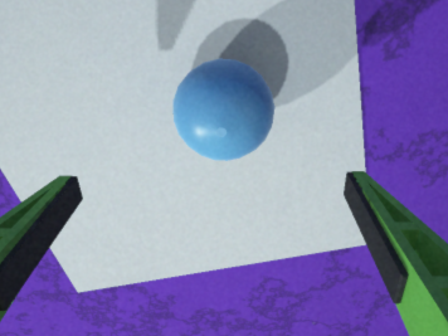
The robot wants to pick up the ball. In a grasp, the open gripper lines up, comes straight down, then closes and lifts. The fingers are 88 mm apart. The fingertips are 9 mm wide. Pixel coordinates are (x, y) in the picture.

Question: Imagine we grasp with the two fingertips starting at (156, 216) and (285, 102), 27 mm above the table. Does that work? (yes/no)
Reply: no
